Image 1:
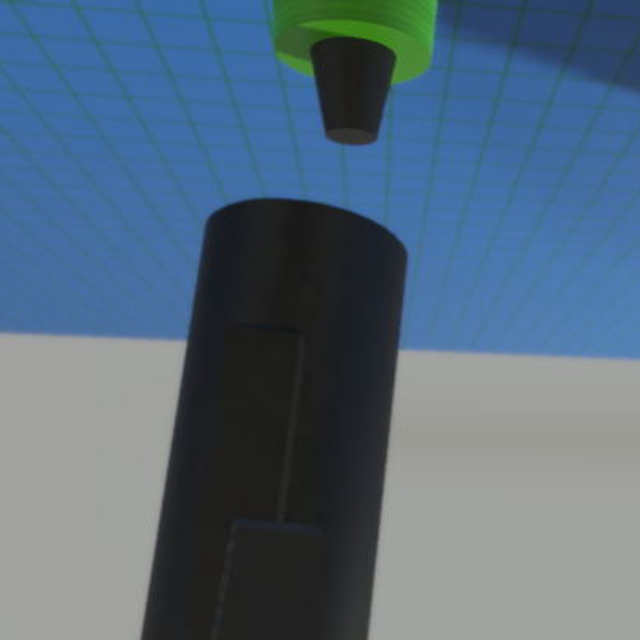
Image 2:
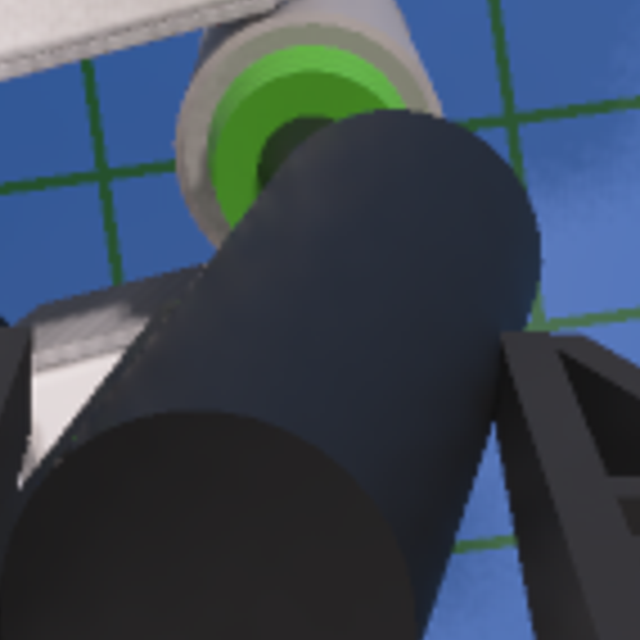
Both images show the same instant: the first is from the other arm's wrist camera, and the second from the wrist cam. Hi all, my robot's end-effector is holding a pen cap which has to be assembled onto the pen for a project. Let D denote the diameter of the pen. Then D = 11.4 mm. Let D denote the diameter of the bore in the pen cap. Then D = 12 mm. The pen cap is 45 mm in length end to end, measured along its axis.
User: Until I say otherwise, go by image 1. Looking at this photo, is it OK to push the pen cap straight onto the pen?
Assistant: Not yet. Swing the pen cap's back end 5 deg right and 11 deg to the far side, pivoting on its leading end. Move the pen cap 3 mm right and 4 mm to the near side. Then push it straight on.
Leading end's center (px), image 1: (309, 242)
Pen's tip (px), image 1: (351, 137)
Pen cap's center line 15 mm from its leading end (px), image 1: (281, 453)
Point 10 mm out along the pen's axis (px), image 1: (347, 288)
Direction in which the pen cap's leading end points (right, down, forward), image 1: [0.08, -0.97, 0.21]
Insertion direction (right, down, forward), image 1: [0.03, -1.00, 0.01]
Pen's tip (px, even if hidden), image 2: (312, 184)
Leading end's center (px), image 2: (398, 250)
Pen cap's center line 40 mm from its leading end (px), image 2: (233, 564)
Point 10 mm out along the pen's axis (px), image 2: (314, 215)
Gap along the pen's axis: 6 mm
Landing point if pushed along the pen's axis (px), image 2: (393, 230)
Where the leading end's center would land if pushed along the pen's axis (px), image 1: (311, 151)
